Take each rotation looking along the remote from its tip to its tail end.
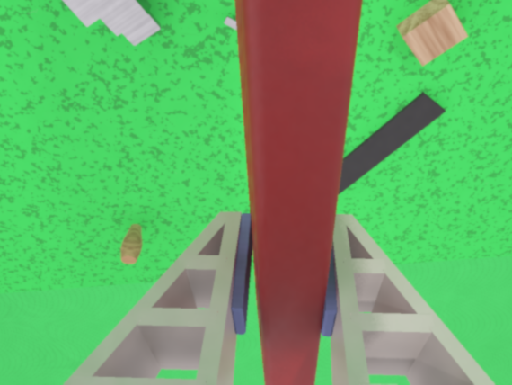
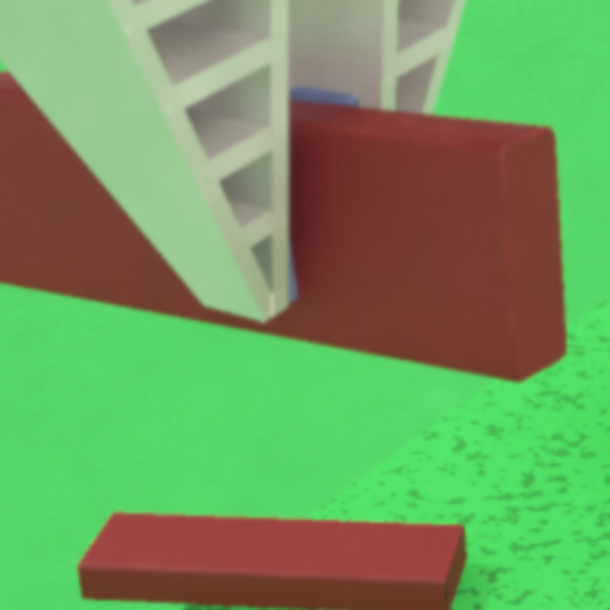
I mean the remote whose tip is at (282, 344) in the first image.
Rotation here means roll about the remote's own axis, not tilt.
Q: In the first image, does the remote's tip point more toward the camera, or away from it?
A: Away

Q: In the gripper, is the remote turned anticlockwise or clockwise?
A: Clockwise

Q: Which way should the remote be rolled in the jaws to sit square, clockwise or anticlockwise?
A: Anticlockwise

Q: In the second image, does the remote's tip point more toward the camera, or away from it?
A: Toward
